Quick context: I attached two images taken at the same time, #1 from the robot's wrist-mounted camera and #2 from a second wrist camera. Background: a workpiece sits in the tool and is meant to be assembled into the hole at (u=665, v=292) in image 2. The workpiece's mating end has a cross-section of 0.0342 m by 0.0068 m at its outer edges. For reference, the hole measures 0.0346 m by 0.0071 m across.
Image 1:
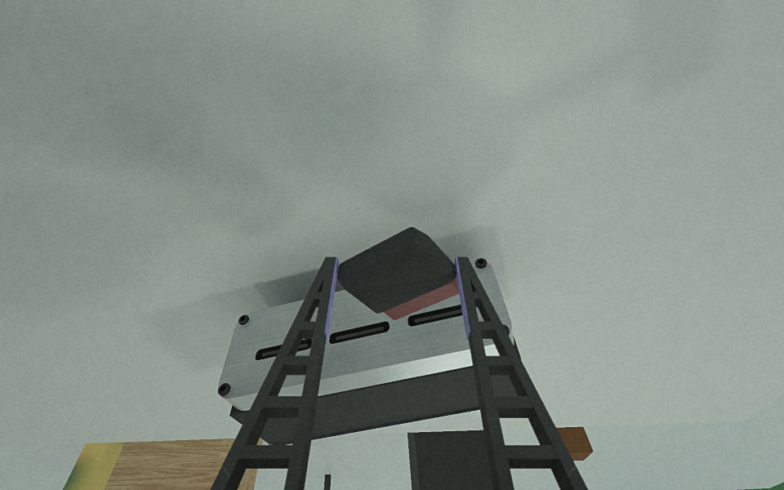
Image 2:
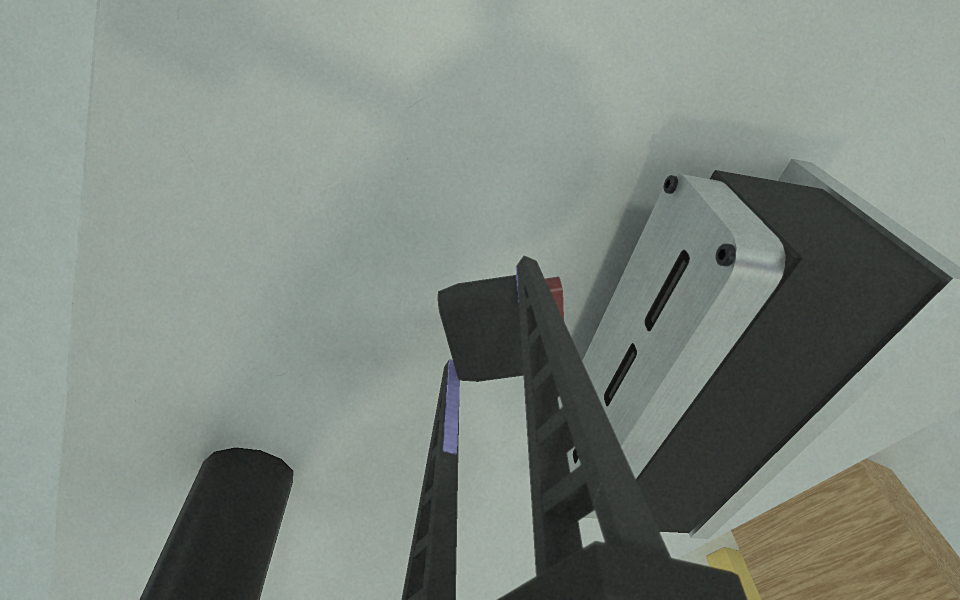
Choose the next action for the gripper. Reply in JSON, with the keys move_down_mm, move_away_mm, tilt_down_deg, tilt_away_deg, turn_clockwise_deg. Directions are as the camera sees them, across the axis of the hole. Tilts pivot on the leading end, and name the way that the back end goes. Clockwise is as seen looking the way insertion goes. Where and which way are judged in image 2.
{"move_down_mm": -14.0, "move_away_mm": 17.8, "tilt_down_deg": -15, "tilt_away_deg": -11, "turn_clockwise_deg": -3}
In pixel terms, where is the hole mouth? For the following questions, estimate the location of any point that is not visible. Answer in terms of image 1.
x=439, y=314
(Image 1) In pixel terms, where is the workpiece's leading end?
x=425, y=300
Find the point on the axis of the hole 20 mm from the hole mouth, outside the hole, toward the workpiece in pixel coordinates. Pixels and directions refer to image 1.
x=431, y=291
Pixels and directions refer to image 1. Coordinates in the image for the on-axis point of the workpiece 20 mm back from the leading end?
x=398, y=275
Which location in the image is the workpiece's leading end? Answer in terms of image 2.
x=562, y=322
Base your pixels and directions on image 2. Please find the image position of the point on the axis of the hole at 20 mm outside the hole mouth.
x=612, y=285
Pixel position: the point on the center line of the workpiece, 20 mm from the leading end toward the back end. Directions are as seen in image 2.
x=497, y=331
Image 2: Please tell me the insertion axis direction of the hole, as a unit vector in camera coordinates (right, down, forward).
[0.98, 0.12, 0.14]
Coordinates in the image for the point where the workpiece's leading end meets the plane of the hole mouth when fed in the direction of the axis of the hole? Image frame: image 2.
x=689, y=337
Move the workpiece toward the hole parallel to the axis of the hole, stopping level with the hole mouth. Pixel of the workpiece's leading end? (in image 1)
x=445, y=353
